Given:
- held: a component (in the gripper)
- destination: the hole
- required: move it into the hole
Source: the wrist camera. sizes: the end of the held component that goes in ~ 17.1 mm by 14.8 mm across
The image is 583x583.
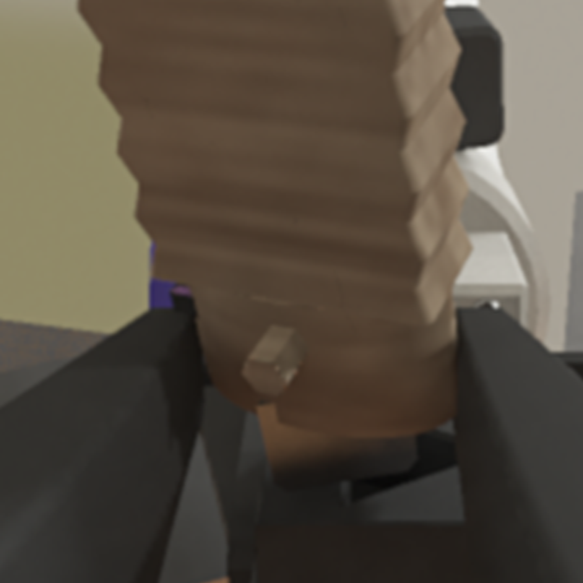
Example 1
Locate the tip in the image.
(343, 456)
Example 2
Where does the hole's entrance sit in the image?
(396, 450)
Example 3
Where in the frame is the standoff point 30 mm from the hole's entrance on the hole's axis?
(398, 231)
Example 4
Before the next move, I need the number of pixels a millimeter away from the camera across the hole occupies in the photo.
4.5
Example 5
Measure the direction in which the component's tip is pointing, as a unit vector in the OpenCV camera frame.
[0.10, 0.80, 0.59]
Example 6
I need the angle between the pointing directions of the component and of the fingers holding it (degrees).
71°
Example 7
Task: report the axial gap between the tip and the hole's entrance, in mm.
1.8 mm
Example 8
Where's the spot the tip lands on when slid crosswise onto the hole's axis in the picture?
(396, 438)
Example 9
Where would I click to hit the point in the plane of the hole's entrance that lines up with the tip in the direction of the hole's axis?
(343, 468)
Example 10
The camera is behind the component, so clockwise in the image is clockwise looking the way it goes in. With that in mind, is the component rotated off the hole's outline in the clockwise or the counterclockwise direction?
It's rotated off in the clockwise direction.
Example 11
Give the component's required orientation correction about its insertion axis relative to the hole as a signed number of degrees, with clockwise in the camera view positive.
-23°
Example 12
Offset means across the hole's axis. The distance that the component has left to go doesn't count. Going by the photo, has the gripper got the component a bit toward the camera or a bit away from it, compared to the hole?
A bit toward the camera, 3.9 mm.
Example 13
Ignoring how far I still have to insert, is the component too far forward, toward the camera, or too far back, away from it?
It's too far forward.
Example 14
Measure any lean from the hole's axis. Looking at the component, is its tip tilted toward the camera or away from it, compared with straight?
away
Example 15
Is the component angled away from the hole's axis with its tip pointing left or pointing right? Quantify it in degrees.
right, 6°
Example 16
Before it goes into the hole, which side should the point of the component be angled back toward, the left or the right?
It should be angled back toward the left.
